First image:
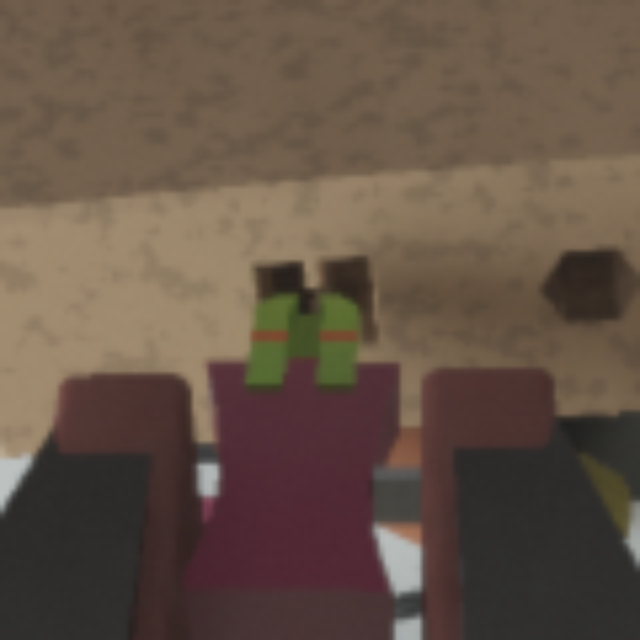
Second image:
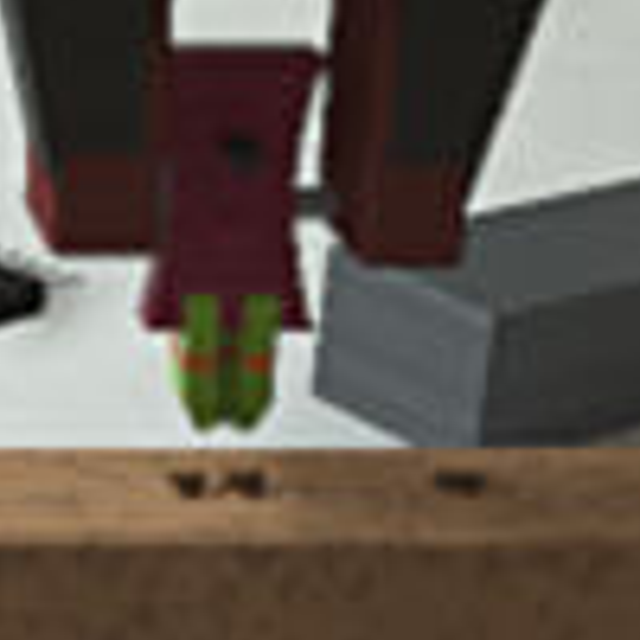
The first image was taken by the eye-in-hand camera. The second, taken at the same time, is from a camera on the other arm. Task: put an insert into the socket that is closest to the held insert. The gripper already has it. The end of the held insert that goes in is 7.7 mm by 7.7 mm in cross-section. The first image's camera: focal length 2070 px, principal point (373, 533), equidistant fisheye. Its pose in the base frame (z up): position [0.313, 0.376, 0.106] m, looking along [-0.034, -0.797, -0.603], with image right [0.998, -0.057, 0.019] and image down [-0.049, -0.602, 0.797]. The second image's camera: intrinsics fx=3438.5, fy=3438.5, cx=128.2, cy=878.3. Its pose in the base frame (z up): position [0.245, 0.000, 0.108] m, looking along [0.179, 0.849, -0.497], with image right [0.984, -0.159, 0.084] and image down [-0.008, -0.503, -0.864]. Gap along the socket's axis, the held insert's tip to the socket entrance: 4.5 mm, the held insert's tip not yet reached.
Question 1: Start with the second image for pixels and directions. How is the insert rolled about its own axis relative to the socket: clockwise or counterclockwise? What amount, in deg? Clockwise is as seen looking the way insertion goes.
clockwise, 5°
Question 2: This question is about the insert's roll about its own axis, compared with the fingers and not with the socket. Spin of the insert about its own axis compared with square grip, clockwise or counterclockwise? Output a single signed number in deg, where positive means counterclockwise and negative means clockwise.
0
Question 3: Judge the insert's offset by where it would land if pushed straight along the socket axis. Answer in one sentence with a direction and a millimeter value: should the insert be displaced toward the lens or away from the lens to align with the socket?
It should be displaced 2.1 mm toward the lens.
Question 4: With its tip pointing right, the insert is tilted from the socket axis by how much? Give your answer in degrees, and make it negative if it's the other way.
2
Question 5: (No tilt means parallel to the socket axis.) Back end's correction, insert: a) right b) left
a
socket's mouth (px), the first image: (318, 306)
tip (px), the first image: (310, 321)
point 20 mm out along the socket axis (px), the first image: (315, 484)
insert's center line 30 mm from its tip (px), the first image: (287, 615)
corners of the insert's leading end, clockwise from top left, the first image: (276, 296), (341, 296), (342, 346), (279, 346)
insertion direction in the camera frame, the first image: [-0.01, -0.71, 0.70]
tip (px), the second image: (220, 424)
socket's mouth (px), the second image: (227, 484)
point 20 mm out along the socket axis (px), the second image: (243, 245)
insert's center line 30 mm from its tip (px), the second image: (233, 59)
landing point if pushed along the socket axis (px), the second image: (217, 476)
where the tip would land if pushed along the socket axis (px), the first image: (311, 284)
